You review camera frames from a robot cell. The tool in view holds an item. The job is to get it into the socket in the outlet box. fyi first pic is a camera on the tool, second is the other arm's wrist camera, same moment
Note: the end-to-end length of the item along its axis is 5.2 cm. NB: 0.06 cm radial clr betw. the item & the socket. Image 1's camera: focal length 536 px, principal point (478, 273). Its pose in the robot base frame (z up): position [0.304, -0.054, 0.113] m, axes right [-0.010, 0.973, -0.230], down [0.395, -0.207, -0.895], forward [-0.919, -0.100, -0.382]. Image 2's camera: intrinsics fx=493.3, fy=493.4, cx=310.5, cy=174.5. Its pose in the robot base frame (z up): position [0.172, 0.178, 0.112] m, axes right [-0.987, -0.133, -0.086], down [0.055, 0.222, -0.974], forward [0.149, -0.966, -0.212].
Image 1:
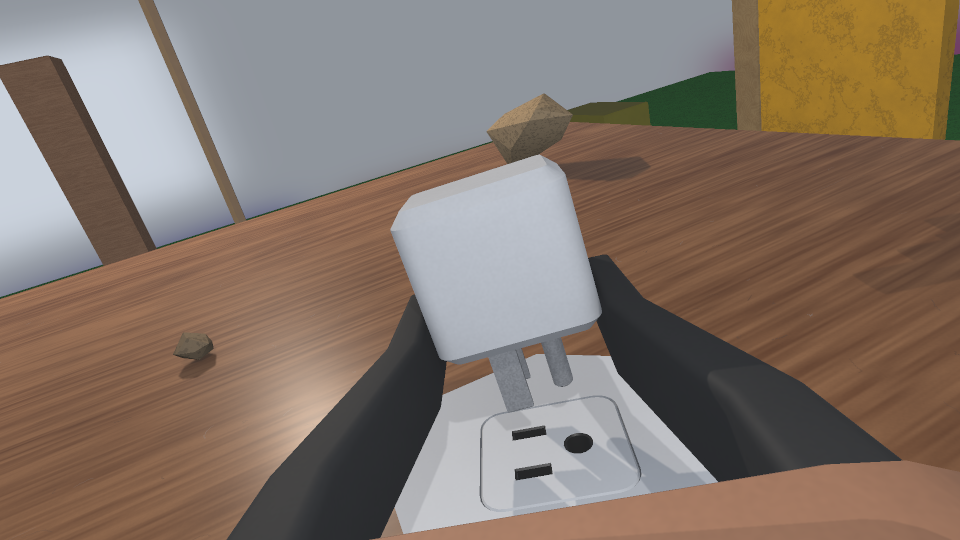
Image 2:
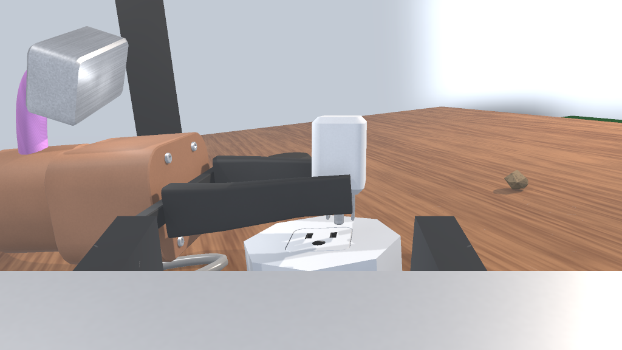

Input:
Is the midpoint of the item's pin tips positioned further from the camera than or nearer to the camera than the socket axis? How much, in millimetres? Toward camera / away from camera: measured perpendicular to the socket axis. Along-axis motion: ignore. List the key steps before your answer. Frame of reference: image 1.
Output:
Image 1: tip at (540, 388), socket at (553, 447)
Image 2: tip at (339, 221), socket at (320, 238)
Let g be the gap along the axis, d the offset away from image 1's camera, and s the offset to the right in image 1
s ≈ 0.2 mm
In image 1 it looks 13.8 mm out along the axis: 0.75 g + 0.66 d = 13.8
In image 2 it looks 10.6 mm across the axis (right is positive): 0.99 d - 0.11 s = 10.6
Solving: g = 9.0 mm, d = 10.7 mm
=> 10.7 mm further
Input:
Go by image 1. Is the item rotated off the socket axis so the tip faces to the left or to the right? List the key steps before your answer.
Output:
Tip at (540, 388)
50 mm back along its center line: (476, 192)
If it were straight, that would be at (495, 190)
The difference has a component of 19.0 px to the left
At about 4.78 px/mm, that's 19.0 / 4.78 = 4.0 mm
Its rear end leans asin(4.0 / 50) = 5° that way, so its tip points to the right
=> right
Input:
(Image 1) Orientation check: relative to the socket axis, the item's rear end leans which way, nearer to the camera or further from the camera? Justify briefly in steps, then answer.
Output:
If it were straight, the item would be seen about 54° from end-on
It's seen about 59° from end-on
Its rear end leans 59 - 54 = 5° further from the camera, so its tip points nearer to the camera
=> further
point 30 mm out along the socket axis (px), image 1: (527, 336)
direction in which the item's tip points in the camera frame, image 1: [0.31, 0.90, 0.30]
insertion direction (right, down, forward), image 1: [0.23, 0.89, 0.38]
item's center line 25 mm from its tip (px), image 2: (340, 171)
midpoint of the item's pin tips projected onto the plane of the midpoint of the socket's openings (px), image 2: (341, 237)
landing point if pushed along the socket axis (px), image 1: (547, 417)
